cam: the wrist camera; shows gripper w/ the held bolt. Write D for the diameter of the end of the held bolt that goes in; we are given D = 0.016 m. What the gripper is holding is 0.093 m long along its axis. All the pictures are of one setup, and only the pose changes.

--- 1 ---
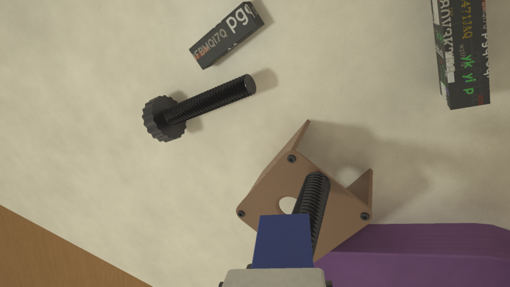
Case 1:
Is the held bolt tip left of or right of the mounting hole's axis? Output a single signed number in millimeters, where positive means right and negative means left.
11

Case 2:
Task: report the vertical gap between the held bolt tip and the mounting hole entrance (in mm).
5 mm

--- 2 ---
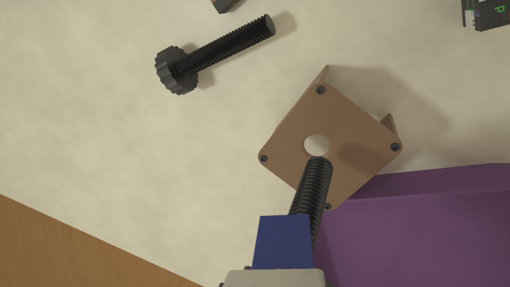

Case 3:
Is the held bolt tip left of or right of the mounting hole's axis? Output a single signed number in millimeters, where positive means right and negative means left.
5

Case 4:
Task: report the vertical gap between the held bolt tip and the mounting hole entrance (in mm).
25 mm

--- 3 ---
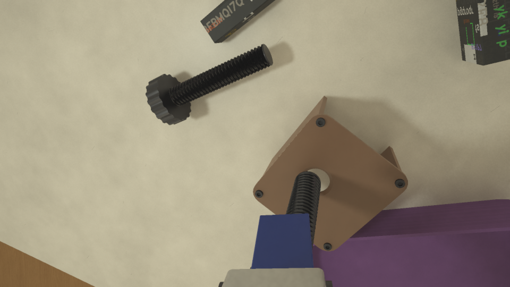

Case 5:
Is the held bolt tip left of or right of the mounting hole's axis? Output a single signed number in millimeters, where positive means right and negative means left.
-5

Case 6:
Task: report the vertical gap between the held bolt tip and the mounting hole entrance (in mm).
4 mm

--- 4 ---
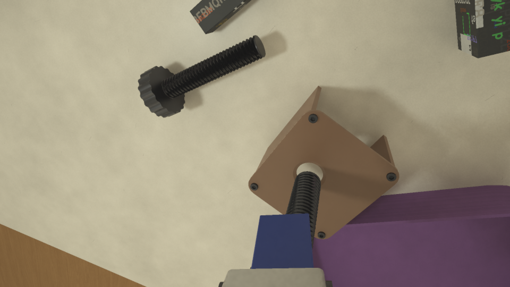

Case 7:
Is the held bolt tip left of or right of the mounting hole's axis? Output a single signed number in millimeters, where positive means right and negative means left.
0

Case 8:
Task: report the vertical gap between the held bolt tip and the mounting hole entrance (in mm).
8 mm

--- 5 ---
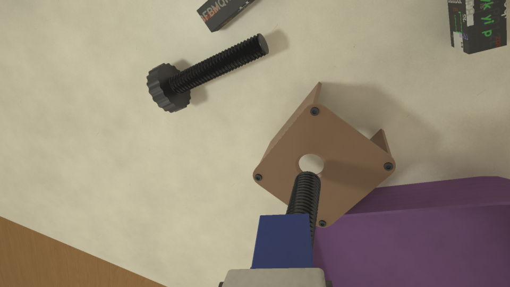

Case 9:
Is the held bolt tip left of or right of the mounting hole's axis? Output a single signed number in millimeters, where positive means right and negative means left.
0

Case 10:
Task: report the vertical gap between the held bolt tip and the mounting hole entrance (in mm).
19 mm

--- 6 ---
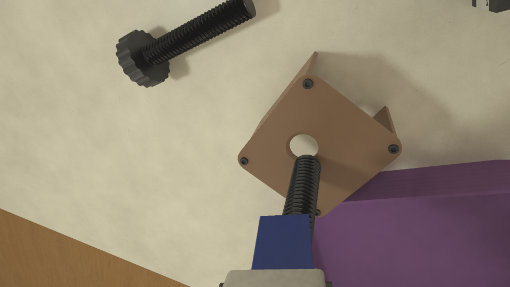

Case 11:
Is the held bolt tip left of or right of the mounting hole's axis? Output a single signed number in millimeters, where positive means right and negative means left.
4

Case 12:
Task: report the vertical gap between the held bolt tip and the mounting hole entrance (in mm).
1 mm

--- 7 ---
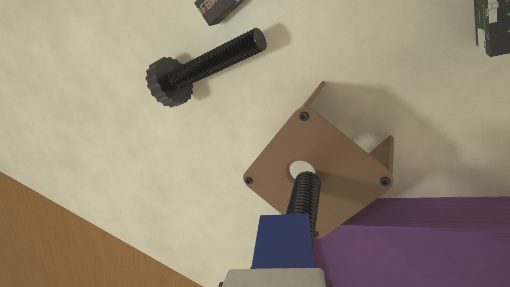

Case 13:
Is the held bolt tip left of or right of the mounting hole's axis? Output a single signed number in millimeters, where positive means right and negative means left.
6

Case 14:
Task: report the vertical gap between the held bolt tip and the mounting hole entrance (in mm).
3 mm

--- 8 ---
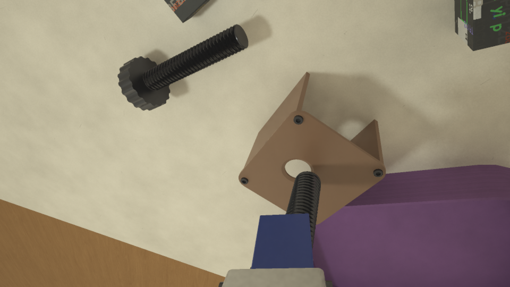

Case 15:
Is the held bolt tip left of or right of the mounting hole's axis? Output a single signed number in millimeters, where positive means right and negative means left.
7

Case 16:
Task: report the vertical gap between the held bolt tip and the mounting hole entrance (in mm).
8 mm
